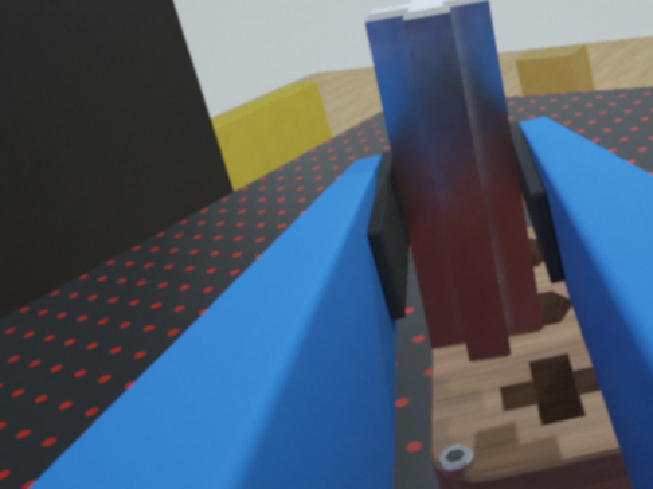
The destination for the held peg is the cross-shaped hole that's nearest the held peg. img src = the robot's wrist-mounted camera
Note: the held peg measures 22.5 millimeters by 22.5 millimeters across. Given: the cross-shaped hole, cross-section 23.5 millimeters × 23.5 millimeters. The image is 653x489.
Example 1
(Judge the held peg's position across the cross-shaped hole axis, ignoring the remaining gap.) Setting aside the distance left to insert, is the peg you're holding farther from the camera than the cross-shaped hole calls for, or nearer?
Nearer
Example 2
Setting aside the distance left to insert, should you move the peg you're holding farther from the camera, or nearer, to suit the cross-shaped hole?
Farther
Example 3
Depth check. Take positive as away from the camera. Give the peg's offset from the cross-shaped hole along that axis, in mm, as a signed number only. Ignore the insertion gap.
-2
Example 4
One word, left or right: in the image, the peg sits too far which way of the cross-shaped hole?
left
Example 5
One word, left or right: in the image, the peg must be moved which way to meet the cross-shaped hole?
right
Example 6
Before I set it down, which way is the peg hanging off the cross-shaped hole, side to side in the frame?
Left
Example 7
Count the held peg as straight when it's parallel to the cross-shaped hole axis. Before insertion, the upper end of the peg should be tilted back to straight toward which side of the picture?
Left
